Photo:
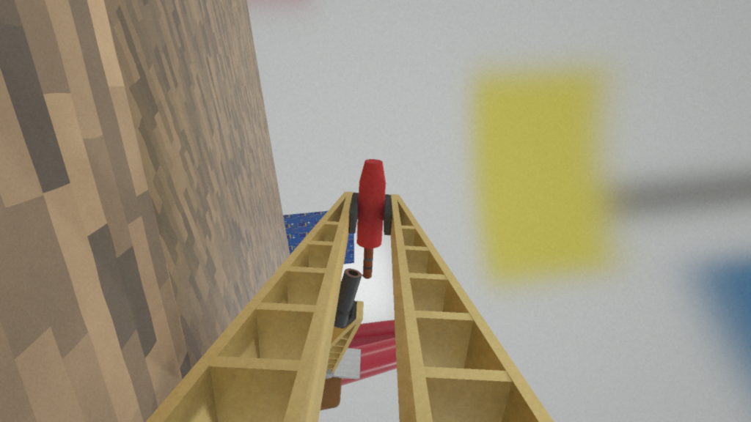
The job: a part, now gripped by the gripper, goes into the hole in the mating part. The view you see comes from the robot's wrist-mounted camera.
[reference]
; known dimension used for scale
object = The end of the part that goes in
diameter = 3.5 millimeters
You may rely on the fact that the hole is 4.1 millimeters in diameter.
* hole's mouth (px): (353, 273)
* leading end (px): (367, 277)
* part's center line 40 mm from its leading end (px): (373, 170)
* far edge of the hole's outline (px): (354, 270)
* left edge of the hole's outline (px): (347, 271)
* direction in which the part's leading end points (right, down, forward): [-0.06, 0.92, 0.38]
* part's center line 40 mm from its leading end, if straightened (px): (400, 172)
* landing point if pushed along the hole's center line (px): (365, 284)
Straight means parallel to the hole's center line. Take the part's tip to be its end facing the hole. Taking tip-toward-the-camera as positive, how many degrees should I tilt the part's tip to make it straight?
5 degrees
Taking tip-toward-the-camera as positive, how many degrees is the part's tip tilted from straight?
-5 degrees
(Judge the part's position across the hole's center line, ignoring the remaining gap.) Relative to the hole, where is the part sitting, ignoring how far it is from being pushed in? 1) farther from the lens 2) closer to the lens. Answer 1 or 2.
2
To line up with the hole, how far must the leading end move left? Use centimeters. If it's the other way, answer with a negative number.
+0.54
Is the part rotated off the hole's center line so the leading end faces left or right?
right
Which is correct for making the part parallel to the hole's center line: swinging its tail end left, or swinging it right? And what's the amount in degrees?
right, 13 degrees
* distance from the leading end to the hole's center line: 0.75 cm
